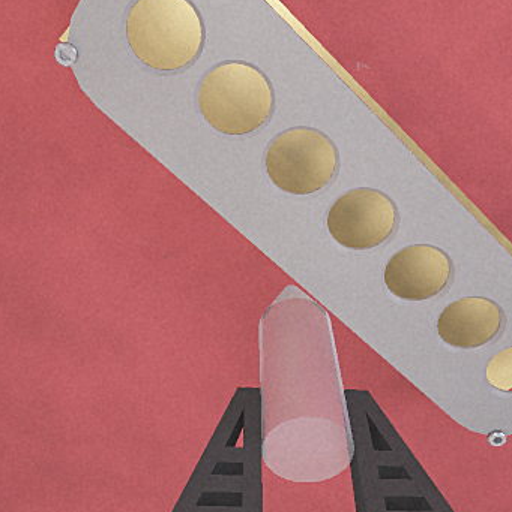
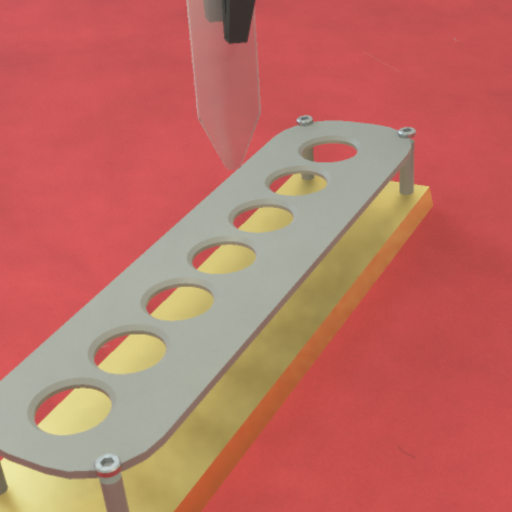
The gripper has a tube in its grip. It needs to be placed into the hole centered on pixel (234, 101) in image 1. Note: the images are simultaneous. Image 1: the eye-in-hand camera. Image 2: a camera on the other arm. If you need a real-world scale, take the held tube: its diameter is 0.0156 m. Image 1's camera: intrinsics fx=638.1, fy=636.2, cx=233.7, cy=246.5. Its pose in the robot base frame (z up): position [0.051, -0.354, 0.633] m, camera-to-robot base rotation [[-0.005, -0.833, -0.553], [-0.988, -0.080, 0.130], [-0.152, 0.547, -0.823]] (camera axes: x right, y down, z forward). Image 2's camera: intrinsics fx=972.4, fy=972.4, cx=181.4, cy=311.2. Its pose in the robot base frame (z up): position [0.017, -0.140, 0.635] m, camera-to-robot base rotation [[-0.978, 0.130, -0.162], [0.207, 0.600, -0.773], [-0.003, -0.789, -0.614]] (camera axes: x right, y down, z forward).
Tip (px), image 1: [291, 292]
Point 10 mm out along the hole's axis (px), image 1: [232, 112]
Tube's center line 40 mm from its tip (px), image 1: [304, 414]
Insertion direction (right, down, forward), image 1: [0.06, -0.46, 0.88]
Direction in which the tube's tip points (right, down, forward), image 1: [0.02, -0.49, 0.87]
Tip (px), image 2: [233, 166]
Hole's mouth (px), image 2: [129, 348]
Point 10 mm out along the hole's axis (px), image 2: [123, 316]
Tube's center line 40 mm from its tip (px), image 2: [220, 6]
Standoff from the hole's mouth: 37 mm
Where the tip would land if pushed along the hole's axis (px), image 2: [245, 288]
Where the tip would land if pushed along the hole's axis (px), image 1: [288, 224]

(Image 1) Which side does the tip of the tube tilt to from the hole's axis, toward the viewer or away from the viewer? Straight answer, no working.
Toward

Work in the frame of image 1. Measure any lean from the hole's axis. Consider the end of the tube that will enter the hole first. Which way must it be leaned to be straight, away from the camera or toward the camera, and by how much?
Away from the camera, 2°

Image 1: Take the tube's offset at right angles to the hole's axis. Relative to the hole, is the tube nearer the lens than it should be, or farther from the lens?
Farther

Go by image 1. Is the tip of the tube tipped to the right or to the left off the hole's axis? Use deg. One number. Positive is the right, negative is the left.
-2
